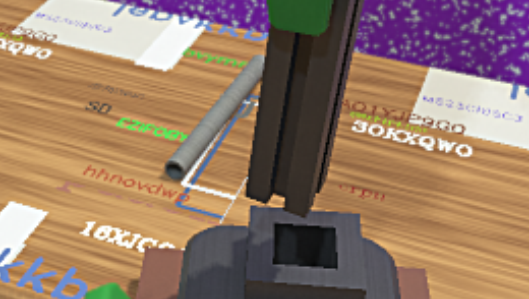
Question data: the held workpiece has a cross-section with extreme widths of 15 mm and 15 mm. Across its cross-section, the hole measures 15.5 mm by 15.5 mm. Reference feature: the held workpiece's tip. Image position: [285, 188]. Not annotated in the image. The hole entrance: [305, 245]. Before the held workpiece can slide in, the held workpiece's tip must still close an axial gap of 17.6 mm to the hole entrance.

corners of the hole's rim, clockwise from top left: [273, 222], [335, 227], [338, 269], [272, 263]
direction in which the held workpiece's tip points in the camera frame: [-0.05, 0.79, 0.61]
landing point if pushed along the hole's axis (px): [280, 245]
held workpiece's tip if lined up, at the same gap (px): [311, 188]
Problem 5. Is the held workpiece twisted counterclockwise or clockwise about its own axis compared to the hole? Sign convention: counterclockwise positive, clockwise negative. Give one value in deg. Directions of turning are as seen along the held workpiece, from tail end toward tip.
-19
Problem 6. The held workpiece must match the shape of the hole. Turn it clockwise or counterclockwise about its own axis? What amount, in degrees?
19° counterclockwise
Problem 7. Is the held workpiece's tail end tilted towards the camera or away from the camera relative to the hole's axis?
towards
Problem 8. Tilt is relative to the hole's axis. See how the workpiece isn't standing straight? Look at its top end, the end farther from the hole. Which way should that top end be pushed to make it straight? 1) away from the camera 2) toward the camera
1
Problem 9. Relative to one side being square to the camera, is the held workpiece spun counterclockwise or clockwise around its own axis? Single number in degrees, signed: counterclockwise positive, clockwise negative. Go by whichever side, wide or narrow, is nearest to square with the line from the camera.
-13
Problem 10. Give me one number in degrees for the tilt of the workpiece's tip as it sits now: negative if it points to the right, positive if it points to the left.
+4°
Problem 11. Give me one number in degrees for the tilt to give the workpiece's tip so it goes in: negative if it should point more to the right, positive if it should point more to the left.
-4°
